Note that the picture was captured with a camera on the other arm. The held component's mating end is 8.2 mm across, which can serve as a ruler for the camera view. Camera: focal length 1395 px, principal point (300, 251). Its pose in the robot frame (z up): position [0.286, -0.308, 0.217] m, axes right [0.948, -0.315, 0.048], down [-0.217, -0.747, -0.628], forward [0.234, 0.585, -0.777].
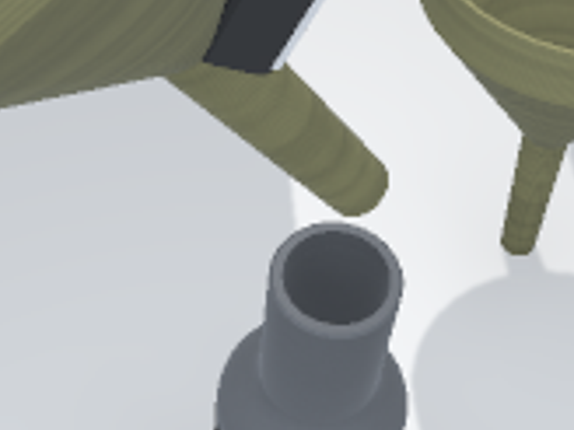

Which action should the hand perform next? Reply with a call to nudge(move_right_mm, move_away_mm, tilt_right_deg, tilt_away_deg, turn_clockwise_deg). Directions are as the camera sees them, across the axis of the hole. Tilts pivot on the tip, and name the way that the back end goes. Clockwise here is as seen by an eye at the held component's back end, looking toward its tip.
nudge(-0.4, 1.8, 32, 13, 0)
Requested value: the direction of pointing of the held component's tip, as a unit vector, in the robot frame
[0.57, 0.02, -0.82]
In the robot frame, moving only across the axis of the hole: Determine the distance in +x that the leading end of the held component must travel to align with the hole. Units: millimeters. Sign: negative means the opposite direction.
0.5
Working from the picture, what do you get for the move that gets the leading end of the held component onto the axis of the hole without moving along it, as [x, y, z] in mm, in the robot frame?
[0.5, 1.7, 0.2]
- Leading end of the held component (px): (358, 186)
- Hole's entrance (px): (336, 277)
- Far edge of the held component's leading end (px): (361, 156)
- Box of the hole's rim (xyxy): [282, 231, 390, 325]
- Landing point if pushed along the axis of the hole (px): (337, 291)
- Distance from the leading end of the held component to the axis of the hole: 1.8 mm
